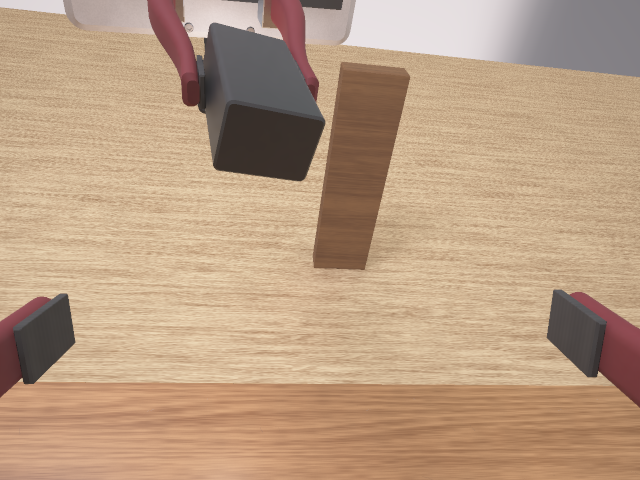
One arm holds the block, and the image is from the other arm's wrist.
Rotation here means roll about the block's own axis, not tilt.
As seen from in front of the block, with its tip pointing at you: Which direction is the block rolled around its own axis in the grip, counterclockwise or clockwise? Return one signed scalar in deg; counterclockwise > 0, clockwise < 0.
-11
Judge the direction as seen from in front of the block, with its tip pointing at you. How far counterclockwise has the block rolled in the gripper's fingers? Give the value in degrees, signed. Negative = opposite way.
-11
